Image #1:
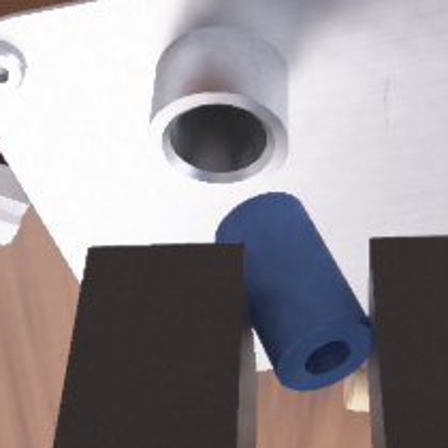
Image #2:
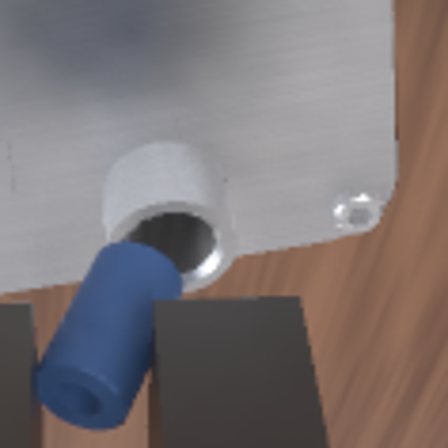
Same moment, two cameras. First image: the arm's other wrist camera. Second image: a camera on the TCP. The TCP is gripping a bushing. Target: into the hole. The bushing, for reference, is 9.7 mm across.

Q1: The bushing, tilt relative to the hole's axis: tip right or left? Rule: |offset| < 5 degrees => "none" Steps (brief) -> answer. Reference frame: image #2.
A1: Tip at (138, 277)
10 mm back along its center line: (104, 347)
If it were straight, that would be at (143, 352)
The difference has a component of 39.0 px left
At about 10.37 px/mm, that's 39.0 / 10.37 = 3.8 mm
Its back end leans asin(3.8 / 10) = 22° that way, so its tip points right
=> right
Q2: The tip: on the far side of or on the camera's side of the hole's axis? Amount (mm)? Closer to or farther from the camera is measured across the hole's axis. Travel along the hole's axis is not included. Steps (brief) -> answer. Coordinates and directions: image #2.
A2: Image #2: tip at (138, 277), hole at (171, 250)
Image #1: tip at (260, 228), hole at (218, 145)
Let g be the gap along the axis, d the offset away from image #2's camera, and s the offset to the right in image #2
s ≈ -3.8 mm
In image #2 it looks 2.4 mm out along the axis: 0.71 g + 0.7 d + 0.02 s = 2.4
In image #1 it looks 8.0 mm out along the axis: 0.71 g - 0.69 d + 0.15 s = 8.0
Solving: g = 7.8 mm, d = -4.4 mm
=> camera's side, 4.4 mm
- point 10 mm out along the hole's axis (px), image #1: (213, 219)
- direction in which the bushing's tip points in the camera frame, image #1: [-0.39, -0.63, 0.67]
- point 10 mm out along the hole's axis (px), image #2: (178, 317)
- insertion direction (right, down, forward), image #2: [-0.01, -0.67, 0.75]
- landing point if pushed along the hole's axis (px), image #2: (134, 224)
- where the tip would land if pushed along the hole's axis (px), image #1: (261, 171)
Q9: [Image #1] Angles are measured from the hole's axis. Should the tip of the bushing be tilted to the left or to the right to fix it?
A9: The tip should be tilted to the right.
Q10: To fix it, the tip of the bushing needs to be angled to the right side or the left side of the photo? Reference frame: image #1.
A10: It needs to be angled to the right side.
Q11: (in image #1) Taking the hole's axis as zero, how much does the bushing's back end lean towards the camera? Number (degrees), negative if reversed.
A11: 3
